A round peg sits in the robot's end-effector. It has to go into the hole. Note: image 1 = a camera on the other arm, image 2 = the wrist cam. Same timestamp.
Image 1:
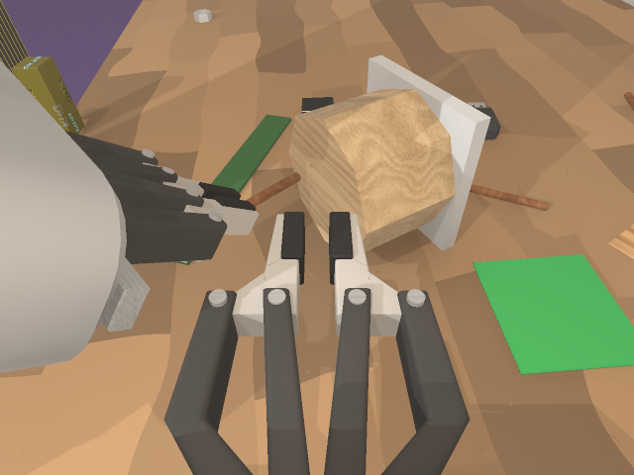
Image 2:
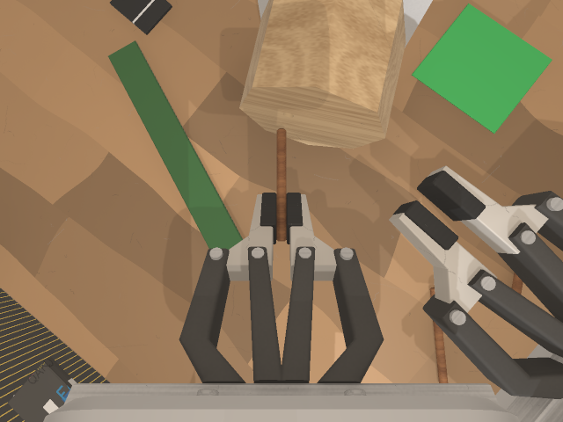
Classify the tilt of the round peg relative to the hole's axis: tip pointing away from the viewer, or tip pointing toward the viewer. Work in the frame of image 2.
Away

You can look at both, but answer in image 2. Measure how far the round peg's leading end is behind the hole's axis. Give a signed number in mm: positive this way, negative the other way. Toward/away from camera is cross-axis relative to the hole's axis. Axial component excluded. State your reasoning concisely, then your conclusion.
Image 2: tip at (281, 129), hole at (288, 115)
Image 1: tip at (298, 175), hole at (311, 168)
Let g be the gap along the axis, d the offset away from image 2's camera, and s the offset to the right in image 2
s ≈ -1.5 mm
In image 2 it looks 7.0 mm out along the axis: 0.93 g + 0.36 d = 7.0
In image 1 it looks 1.0 mm across the axis (down is positive): 0.69 d + 0.72 s = 1.0
Solving: g = 6.4 mm, d = 3.0 mm
Answer: 3.0

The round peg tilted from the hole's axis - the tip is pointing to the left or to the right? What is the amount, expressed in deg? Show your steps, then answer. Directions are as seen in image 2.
Tip at (281, 129)
50 mm back along its center line: (281, 236)
If it were straight, that would be at (256, 234)
The difference has a component of 24.7 px to the right
At about 2.19 px/mm, that's 24.7 / 2.19 = 11.3 mm
Its rear end leans asin(11.3 / 50) = 13° that way, so its tip points to the left
Answer: 13° left

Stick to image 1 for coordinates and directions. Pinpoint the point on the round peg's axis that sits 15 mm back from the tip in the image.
(273, 190)

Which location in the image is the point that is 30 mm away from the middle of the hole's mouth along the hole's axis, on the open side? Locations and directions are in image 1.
(252, 190)

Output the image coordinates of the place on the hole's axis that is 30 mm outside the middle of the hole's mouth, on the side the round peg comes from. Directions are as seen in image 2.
(273, 178)

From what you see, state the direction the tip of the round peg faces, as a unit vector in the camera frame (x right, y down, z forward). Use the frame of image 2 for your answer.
[0.00, -1.00, 0.07]

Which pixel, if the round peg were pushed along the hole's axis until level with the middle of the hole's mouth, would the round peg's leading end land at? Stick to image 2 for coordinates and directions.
(284, 116)

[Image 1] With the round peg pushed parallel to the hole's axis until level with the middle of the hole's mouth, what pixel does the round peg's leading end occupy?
(310, 171)

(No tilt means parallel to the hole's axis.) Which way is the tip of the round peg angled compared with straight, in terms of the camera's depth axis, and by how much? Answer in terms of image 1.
Away from the camera, 10°

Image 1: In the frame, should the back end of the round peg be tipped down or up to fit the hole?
up
